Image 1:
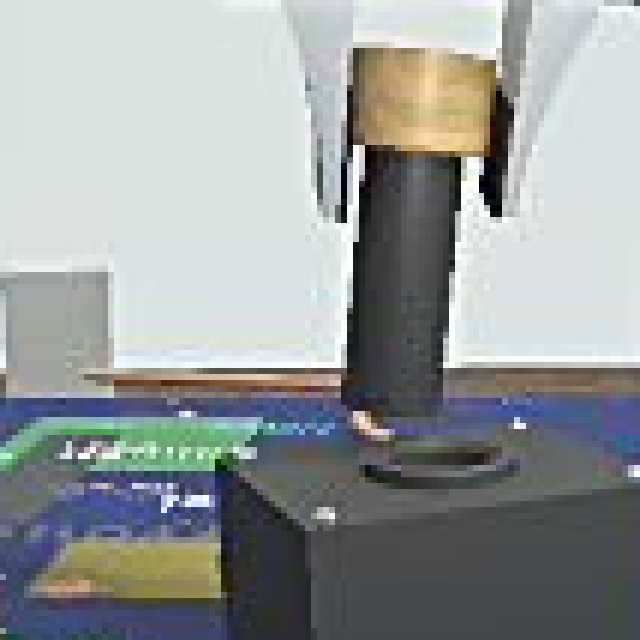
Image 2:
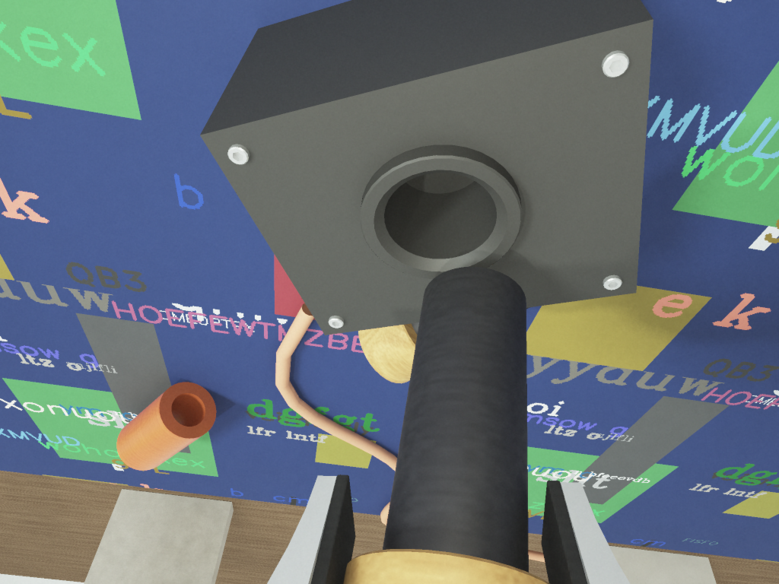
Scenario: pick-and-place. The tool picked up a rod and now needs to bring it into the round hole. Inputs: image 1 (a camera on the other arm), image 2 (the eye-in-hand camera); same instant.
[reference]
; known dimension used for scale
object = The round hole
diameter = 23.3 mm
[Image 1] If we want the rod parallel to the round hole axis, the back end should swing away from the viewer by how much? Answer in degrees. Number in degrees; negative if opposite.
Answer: -1

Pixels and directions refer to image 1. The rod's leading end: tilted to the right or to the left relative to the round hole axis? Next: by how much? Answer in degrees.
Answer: left, 6 degrees

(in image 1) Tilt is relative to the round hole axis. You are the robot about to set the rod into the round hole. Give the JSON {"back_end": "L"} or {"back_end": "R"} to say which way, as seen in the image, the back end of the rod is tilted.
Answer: {"back_end": "R"}

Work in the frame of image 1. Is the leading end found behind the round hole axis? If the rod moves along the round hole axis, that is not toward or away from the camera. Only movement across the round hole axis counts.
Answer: yes

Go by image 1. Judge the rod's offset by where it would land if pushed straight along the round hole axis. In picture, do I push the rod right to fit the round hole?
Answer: Yes

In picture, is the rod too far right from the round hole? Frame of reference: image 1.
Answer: No
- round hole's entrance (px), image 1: [438, 452]
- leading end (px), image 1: [390, 406]
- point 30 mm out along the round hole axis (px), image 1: [436, 311]
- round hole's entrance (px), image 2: [439, 225]
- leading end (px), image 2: [473, 302]
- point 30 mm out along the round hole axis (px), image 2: [440, 343]
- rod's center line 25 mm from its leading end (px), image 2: [466, 402]
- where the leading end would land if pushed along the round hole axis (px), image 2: [472, 279]
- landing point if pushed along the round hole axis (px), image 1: [390, 438]

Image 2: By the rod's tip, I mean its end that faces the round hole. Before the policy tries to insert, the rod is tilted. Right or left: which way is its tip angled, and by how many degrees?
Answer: Right, 6 degrees

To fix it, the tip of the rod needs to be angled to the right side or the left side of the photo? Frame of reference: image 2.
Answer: It needs to be angled to the left side.
